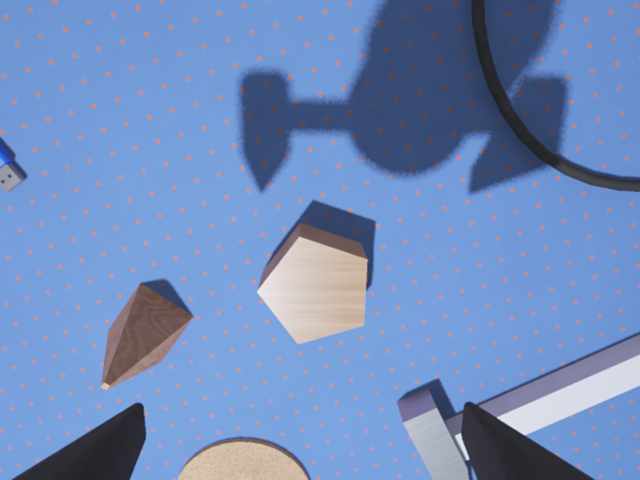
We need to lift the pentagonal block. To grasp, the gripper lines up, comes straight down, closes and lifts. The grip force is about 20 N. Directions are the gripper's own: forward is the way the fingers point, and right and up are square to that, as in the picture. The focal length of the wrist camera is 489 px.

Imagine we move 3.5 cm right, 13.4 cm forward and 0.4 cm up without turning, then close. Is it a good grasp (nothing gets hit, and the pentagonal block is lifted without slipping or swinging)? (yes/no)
no

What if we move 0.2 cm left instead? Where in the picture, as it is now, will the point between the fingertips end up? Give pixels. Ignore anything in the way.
(298, 419)
